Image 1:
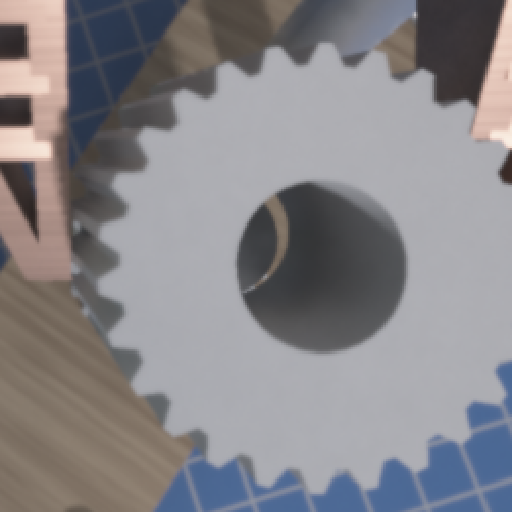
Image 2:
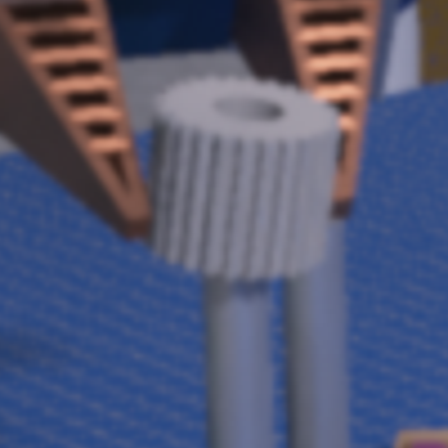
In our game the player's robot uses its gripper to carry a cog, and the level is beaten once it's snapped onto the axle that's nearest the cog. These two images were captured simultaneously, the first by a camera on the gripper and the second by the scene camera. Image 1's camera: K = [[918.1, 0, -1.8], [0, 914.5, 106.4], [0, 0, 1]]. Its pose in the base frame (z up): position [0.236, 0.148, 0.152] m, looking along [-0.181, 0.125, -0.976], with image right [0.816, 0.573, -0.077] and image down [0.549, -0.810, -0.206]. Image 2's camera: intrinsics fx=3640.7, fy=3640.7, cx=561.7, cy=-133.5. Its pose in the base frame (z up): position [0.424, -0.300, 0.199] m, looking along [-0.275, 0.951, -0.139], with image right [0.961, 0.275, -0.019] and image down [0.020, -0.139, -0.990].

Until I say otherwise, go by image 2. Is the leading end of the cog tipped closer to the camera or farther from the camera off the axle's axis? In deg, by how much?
8° farther
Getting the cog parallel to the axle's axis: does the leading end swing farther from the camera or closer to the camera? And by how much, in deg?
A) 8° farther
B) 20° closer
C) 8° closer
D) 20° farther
C
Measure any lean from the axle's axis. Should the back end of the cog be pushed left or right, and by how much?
Left, 8°
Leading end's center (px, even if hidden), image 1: (225, 231)
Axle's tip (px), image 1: (220, 237)
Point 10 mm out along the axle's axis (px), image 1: (242, 227)
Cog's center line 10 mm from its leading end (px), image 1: (266, 246)
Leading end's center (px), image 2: (232, 244)
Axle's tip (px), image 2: (235, 271)
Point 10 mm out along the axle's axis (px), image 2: (232, 201)
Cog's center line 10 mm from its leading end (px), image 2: (240, 176)
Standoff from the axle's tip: 3.9 mm
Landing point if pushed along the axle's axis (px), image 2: (233, 271)
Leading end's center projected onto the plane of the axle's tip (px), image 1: (218, 235)
